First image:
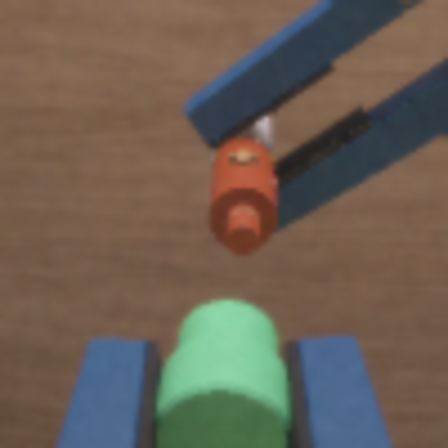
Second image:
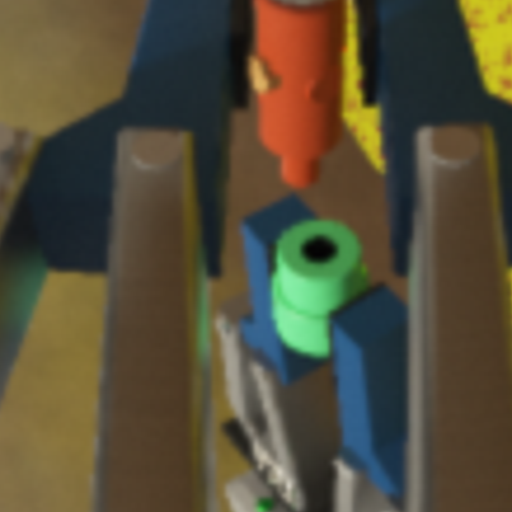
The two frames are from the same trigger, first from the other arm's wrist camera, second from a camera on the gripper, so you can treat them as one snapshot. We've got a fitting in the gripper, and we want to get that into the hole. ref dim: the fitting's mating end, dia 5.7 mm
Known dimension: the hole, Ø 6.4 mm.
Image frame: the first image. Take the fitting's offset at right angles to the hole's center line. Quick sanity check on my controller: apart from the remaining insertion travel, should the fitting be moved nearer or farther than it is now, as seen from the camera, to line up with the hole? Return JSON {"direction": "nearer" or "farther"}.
{"direction": "farther"}
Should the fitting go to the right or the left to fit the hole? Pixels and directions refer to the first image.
It should go to the left.
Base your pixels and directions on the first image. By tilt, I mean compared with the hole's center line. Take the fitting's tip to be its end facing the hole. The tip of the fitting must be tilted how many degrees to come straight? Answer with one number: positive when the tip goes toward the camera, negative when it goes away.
-4°
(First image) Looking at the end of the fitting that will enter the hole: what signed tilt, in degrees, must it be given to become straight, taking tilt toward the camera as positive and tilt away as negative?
-4°
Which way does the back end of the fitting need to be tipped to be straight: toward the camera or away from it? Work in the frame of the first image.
The back end needs to be tipped toward the camera.
